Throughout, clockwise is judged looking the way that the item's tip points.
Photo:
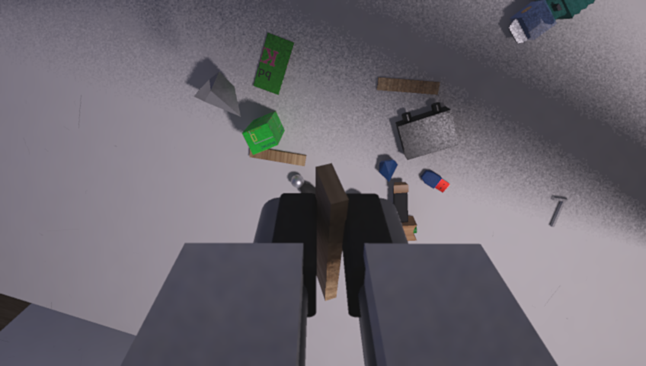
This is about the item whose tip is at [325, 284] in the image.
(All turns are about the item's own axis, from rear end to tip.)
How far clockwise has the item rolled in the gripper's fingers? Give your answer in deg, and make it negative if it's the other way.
-18
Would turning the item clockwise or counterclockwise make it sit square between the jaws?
Clockwise
